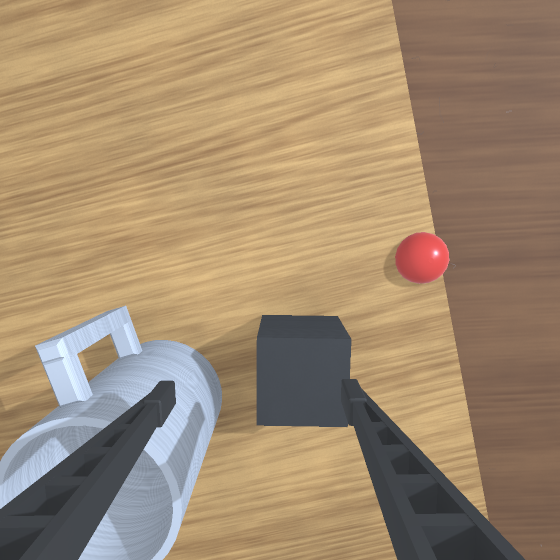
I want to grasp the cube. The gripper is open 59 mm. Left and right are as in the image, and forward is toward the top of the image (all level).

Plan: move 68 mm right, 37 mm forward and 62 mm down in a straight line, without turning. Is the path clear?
Yes.
